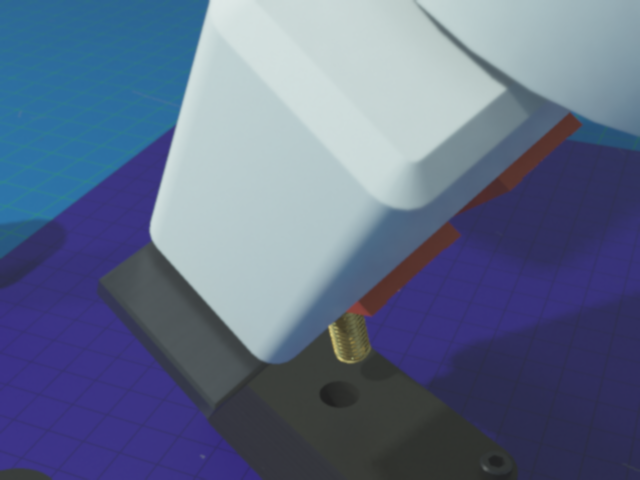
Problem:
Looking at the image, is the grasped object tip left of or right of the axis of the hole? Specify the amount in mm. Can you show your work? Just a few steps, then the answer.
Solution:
Lower end at (353, 350), hole at (339, 394)
Gap along the axis ≈ 10.9 mm
Pushed straight in, it lands at (352, 388)
Its miss has a component of 12.6 px right
Scale that way ≈ 4.47 px/mm
Offset = 12.6 / 4.47 = 2.8 mm
Final answer: 2.8 mm right

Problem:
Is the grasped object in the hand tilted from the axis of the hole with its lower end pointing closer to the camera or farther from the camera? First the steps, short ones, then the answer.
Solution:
If it were straight, the grasped object would be seen about 52° from end-on
It's seen about 42° from end-on
Its back end leans 52 - 42 = 10° closer to the camera, so its lower end points farther from the camera
Final answer: farther

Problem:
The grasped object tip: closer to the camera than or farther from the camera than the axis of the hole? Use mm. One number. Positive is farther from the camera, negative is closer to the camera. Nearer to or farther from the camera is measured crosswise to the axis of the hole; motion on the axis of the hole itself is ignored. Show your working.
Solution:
Lower end at (353, 350), hole at (339, 394)
Gap along the axis ≈ 10.9 mm
Pushed straight in, it lands at (352, 388)
Its miss has a component of 5.7 px farther from the camera
Scale that way ≈ 2.93 px/mm
Offset = 5.7 / 2.93 = 1.9 mm
Final answer: 1.9

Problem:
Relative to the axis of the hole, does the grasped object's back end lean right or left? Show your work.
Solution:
Lower end at (353, 350)
10 mm back along its center line: (346, 319)
If it were straight, that would be at (353, 313)
The difference has a component of 7.7 px left
At about 4.71 px/mm, that's 7.7 / 4.71 = 1.6 mm
Its back end leans asin(1.6 / 10) = 9° that way, so its lower end points right
Final answer: left

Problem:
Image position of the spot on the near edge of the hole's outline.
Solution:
(339, 407)

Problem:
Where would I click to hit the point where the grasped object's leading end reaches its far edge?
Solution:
(352, 337)

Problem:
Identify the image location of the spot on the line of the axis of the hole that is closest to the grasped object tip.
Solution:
(340, 355)
